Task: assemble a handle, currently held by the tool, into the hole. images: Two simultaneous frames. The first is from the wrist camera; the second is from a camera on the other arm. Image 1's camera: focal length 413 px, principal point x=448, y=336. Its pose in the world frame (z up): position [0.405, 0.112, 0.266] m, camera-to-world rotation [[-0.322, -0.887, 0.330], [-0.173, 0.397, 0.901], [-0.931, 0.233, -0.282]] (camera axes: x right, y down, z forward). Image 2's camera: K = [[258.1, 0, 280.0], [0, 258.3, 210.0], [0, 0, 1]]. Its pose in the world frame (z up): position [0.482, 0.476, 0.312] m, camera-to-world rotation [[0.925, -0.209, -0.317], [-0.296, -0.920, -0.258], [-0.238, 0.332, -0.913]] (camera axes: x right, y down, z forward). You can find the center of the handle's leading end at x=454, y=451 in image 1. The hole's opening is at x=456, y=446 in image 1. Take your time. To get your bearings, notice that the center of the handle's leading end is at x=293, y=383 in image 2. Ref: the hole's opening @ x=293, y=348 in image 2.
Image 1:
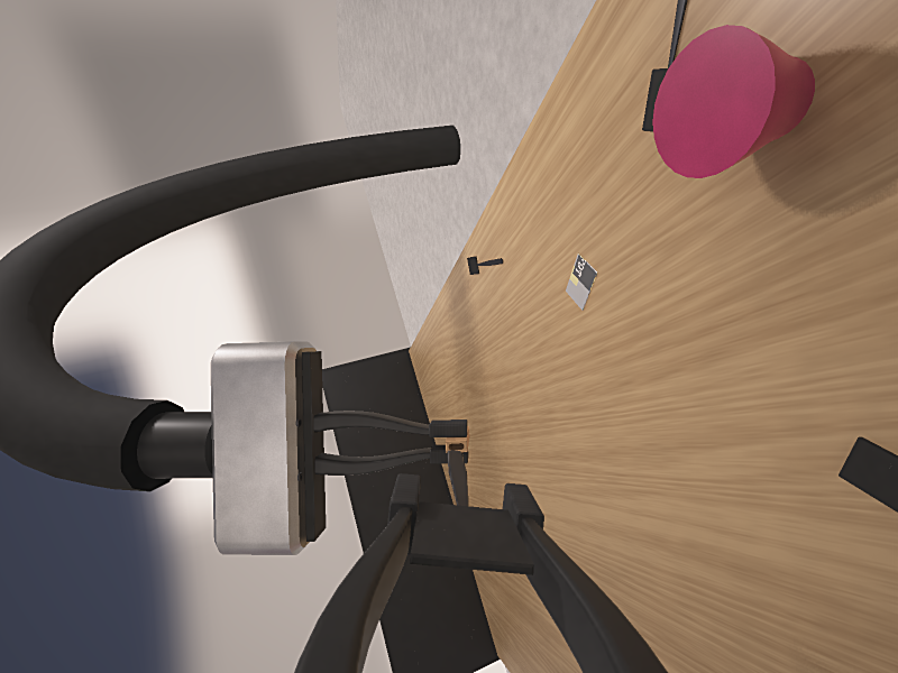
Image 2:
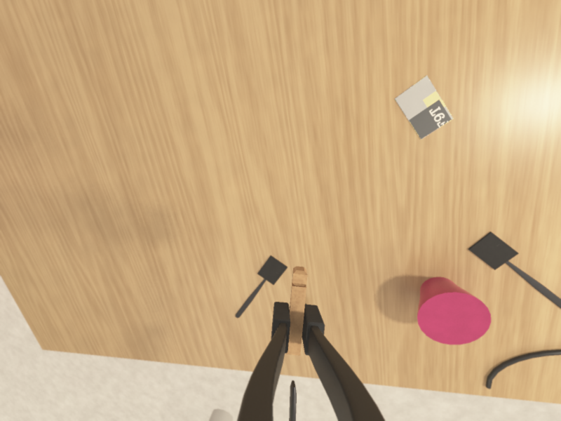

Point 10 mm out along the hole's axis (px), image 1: x=455, y=451
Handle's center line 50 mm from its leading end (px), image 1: x=458, y=473
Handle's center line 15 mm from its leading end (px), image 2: x=292, y=408
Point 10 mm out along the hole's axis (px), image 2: x=291, y=366
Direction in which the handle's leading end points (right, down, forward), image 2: [0.03, -0.99, -0.10]
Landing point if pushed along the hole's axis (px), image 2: x=296, y=348
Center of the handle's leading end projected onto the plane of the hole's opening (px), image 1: x=456, y=443

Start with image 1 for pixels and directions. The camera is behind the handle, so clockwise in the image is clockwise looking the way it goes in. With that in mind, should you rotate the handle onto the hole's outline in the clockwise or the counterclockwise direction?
Rotate it in the counterclockwise direction.

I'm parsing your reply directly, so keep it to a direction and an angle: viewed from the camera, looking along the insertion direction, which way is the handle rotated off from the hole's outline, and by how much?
clockwise 10.0°

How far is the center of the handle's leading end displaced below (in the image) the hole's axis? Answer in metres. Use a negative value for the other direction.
-0.0021

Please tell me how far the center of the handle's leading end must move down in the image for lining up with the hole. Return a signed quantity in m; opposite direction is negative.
0.0021

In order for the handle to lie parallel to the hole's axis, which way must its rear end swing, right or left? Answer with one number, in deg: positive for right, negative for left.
-5.6

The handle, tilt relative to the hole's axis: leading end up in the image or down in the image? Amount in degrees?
Down, 3.8°

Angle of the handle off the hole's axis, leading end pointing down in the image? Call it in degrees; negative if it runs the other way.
3.8
